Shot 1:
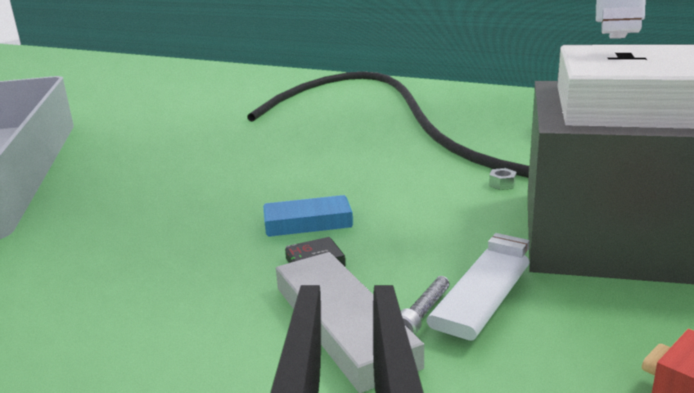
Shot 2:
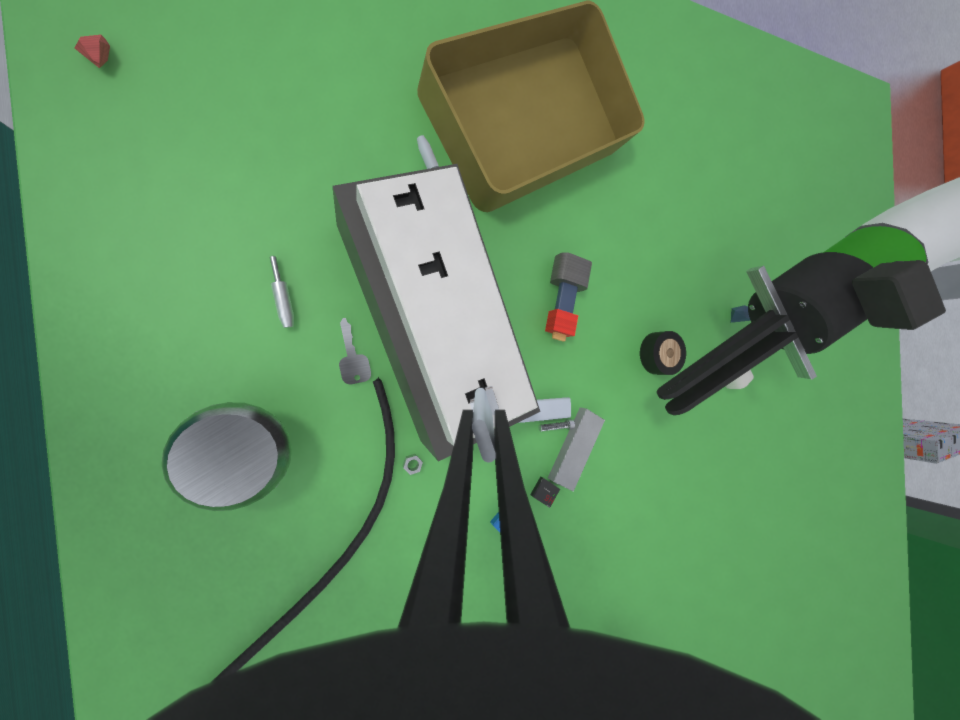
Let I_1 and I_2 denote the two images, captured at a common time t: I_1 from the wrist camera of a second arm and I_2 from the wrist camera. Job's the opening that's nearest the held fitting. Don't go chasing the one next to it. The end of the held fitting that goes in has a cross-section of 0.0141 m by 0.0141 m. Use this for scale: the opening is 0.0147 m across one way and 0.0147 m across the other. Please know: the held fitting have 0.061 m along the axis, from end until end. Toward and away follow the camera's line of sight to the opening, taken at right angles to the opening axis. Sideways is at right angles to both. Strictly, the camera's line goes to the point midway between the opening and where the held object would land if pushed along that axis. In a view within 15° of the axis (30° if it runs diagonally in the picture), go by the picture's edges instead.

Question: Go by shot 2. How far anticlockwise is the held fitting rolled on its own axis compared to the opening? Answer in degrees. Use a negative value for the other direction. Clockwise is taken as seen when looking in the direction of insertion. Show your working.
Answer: Across its tip, its midline runs from [472, 404] to [495, 397]
Matched to the opening, that would run from [472, 404] to [495, 396]
So it's rolled about 2° clockwise
So: -2

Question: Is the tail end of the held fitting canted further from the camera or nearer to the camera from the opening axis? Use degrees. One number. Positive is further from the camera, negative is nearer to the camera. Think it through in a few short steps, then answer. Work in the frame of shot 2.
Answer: Tip at [483, 400]
50 mm back along its center line: [483, 431]
If it were straight, that would be at [525, 412]
The difference has a component of 31.2 px nearer to the camera
At about 2.11 px/mm, that's 31.2 / 2.11 = 14.8 mm
Its tail end leans asin(14.8 / 50) = 17° that way, so its tip points further from the camera
So: -17

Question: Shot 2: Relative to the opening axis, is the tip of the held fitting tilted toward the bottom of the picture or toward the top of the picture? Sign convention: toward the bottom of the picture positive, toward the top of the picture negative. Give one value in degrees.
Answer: -14

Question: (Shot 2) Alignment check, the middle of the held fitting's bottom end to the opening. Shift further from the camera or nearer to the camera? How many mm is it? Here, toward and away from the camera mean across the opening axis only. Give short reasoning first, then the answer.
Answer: Shot 2: tip at [483, 400], opening at [477, 393]
Shot 1: tip at [619, 34], opening at [625, 56]
Let g be the gap along the axis, d the offset away from shot 2's camera, and s the offset downward in shot 2
s ≈ 2.8 mm
In shot 2 it looks 4.4 mm out along the axis: 0.35 g + 0.94 d - 0.02 s = 4.4
In shot 1 it looks 8.4 mm out along the axis: 0.98 g - 0.18 d + 0.1 s = 8.4
Solving: g = 8.6 mm, d = 1.5 mm
So: Nearer, 1.5 mm

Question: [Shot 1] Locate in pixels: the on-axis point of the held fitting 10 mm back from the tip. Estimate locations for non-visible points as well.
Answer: [620, 9]

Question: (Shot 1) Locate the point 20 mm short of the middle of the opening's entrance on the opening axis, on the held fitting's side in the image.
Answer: [631, 5]

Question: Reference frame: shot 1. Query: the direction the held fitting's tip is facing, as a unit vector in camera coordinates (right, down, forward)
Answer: [-0.02, 1.00, 0.03]

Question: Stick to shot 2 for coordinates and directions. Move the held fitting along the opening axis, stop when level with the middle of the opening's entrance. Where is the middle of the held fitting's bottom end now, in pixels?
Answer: [478, 399]

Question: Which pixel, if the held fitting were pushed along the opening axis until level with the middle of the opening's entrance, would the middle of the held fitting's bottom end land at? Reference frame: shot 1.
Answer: [616, 55]
